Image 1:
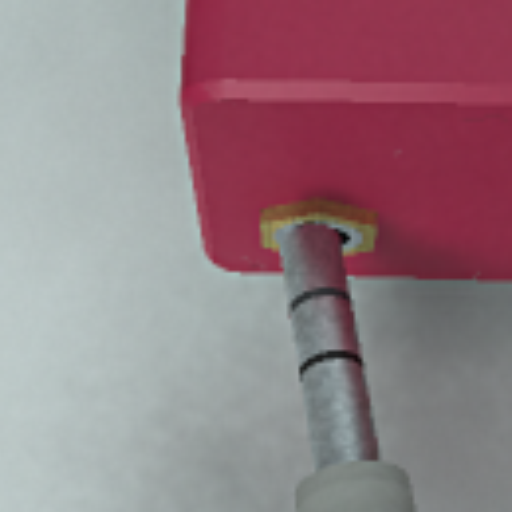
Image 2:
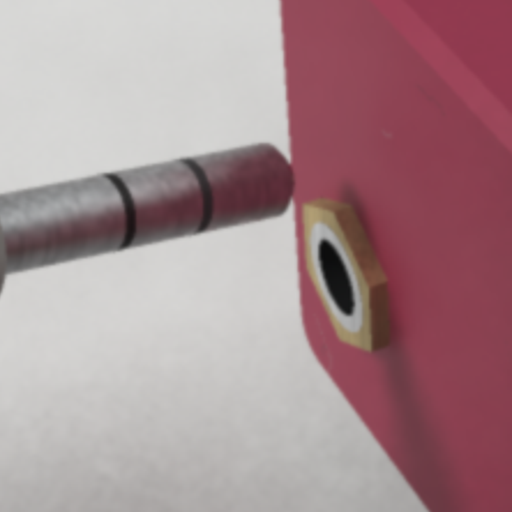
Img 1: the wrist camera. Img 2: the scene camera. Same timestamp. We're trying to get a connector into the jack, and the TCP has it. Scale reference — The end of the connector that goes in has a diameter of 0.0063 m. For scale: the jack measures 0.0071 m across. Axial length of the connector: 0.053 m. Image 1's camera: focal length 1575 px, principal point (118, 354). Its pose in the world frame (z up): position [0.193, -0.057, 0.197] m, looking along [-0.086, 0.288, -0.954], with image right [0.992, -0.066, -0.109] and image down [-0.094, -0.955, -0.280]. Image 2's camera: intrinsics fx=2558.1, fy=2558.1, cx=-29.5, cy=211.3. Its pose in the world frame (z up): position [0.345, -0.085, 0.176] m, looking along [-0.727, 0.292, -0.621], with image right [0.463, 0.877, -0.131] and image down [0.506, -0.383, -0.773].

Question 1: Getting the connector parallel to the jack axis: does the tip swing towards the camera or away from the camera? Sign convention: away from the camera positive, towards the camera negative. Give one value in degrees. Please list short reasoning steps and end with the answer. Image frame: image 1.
If it were straight, the connector would be seen about 69° from end-on
It's seen about 53° from end-on
Its tail end leans 69 - 53 = 16° towards the camera, so its tip points away from the camera
So: -16

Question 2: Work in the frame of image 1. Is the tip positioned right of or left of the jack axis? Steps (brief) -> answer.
Tip at (308, 235), jack at (317, 237)
Gap along the axis ≈ 4.3 mm
Pushed straight in, it lands at (309, 196)
Its miss has a component of 9.7 px left
Scale that way ≈ 9.27 px/mm
Offset = 9.7 / 9.27 = 1.0 mm
So: Left

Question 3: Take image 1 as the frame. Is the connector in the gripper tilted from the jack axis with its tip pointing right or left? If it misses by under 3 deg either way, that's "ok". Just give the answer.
Left

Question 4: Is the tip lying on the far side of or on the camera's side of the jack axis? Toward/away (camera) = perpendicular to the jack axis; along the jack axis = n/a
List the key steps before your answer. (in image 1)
Image 1: tip at (308, 235), jack at (317, 237)
Image 2: tip at (278, 178), jack at (336, 277)
Let g be the gap along the axis, d the offset away from image 1's camera, and s the offset to the right in image 1
s ≈ -1.0 mm
In image 1 it looks -0.2 mm out along the axis: 0.94 g + 0.35 d = -0.2
In image 2 it looks -9.4 mm across the axis (down is positive): 0.72 d + 0.69 s = -9.4
Solving: g = 4.3 mm, d = -12.1 mm
So: Camera's side
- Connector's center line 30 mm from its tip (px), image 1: (351, 488)
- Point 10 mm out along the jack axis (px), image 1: (314, 322)
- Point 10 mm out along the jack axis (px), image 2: (231, 313)
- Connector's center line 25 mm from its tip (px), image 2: (24, 230)
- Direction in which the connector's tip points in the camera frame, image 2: [0.86, -0.17, 0.48]
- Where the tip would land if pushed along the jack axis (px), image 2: (325, 162)

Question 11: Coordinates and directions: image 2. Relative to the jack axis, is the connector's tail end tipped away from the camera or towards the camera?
Towards

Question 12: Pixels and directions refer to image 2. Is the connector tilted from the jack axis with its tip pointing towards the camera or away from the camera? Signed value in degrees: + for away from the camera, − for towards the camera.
18
